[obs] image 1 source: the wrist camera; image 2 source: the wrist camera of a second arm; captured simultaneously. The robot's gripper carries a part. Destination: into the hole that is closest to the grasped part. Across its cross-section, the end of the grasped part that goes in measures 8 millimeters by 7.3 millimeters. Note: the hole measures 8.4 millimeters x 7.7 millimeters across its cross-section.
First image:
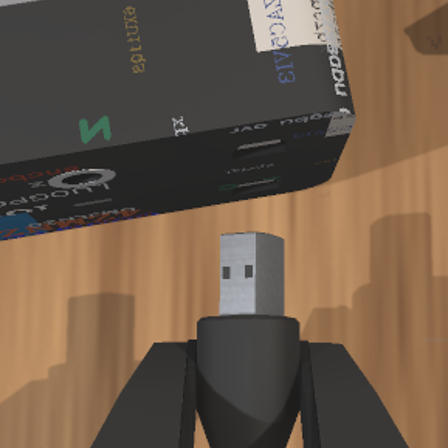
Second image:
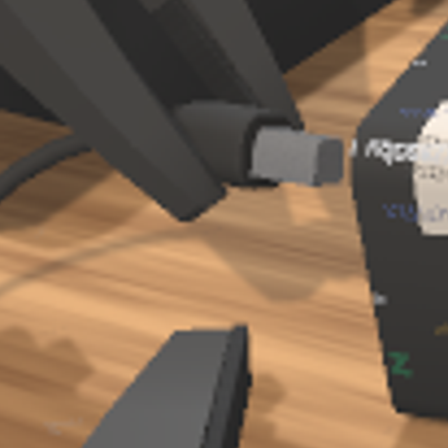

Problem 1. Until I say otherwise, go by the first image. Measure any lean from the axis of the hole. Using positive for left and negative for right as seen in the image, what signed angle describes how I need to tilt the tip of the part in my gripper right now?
10°
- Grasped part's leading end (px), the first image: (248, 236)
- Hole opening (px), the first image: (260, 149)
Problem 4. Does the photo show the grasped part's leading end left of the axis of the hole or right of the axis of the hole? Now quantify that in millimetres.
3.9 mm left
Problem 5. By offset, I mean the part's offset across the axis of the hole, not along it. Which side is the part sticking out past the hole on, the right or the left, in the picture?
left
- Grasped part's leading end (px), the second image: (329, 162)
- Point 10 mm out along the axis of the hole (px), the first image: (272, 214)
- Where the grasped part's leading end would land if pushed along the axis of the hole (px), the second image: (406, 167)
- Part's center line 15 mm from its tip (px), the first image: (248, 339)
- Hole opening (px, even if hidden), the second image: (396, 184)
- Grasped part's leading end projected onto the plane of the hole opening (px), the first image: (234, 152)
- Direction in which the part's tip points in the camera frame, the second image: [0.85, 0.14, -0.51]
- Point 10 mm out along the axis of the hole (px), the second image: (336, 180)
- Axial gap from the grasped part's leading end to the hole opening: 12.8 mm
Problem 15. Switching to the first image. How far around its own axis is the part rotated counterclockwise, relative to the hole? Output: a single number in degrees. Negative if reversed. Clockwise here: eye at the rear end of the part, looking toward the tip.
+27
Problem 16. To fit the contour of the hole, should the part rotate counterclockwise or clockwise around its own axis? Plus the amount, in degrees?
27° clockwise
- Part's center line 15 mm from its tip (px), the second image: (252, 148)
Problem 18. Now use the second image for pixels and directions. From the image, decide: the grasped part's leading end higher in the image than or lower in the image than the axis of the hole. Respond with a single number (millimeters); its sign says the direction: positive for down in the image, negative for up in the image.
-2.6
